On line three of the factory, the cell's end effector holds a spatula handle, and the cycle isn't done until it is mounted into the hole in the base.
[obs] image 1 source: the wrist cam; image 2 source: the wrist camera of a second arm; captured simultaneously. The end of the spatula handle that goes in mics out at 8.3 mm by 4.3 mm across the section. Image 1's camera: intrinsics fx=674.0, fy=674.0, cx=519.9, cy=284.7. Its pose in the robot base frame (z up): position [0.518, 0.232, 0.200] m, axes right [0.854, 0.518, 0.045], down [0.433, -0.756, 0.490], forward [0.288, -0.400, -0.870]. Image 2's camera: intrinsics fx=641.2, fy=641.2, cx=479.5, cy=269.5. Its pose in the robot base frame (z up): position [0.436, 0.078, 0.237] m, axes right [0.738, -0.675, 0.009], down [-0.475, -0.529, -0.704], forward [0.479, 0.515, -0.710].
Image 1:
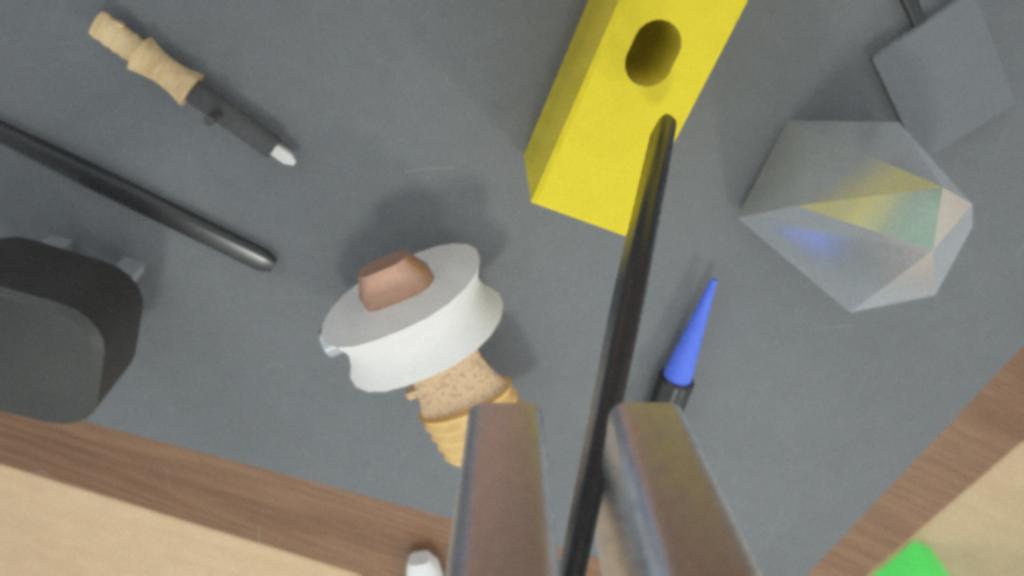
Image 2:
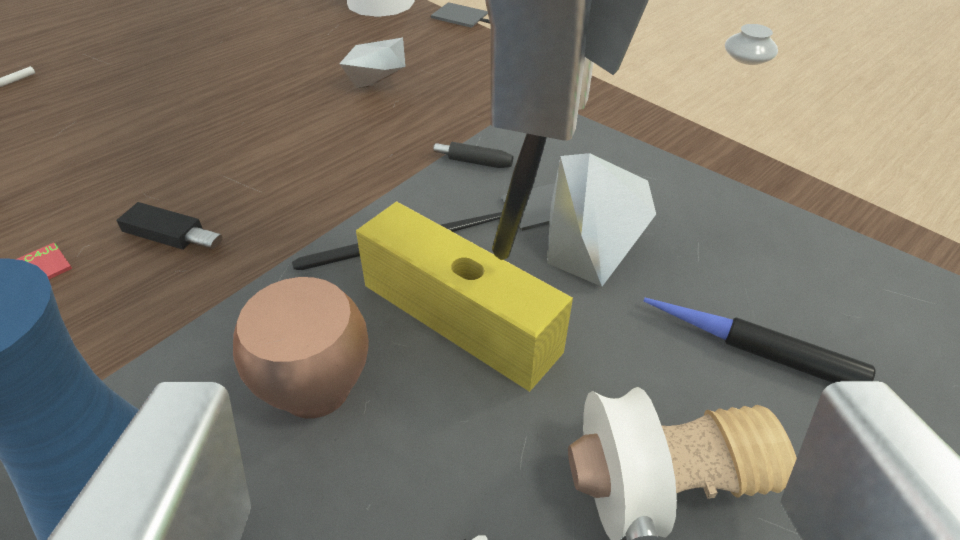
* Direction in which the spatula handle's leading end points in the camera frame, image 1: [0.25, -0.63, 0.73]
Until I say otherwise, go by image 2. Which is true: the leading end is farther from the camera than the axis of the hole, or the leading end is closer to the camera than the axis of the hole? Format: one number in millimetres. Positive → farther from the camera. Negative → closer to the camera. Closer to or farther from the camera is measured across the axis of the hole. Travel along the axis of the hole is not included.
-1.8
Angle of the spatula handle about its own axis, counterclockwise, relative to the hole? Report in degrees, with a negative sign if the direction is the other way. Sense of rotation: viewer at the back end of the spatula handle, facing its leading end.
2
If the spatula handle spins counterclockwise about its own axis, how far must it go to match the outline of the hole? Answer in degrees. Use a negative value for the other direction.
-2
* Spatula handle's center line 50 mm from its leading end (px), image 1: (637, 253)
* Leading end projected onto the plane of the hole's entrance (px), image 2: (498, 272)
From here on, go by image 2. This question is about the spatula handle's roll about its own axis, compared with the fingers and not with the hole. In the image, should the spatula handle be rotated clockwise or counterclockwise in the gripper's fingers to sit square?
counterclockwise
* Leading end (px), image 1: (664, 123)
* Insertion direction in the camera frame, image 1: [-0.04, -0.49, 0.87]
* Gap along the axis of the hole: 9.8 mm
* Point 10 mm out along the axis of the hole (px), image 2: (467, 252)
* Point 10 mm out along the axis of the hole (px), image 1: (662, 62)
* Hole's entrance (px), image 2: (467, 268)
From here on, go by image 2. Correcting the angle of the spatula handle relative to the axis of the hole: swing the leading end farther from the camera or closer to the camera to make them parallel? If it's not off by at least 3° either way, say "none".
Closer
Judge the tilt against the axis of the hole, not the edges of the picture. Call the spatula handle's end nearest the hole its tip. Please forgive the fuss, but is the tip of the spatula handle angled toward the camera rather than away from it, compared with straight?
No
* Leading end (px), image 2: (499, 255)
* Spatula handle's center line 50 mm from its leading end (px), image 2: (518, 193)
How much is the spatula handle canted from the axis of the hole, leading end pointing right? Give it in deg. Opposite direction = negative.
-6
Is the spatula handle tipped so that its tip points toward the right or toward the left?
Its tip points toward the left.
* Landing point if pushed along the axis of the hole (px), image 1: (655, 111)
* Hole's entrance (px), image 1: (652, 54)
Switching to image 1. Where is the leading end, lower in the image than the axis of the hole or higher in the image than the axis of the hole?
Lower
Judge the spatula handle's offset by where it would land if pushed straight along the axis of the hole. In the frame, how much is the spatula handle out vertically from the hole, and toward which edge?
13.5 mm, toward the bottom edge
